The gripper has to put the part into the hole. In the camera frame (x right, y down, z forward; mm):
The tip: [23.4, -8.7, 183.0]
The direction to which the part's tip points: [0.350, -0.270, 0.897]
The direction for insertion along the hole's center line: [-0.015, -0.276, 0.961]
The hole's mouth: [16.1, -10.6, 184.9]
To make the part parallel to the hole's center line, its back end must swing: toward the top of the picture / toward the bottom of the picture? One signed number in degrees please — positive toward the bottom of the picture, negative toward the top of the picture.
-1
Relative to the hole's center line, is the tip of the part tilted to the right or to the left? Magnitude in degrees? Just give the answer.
right, 21°
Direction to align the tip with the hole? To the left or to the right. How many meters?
left, 0.0073 m
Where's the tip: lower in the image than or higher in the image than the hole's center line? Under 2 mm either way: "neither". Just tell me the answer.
neither
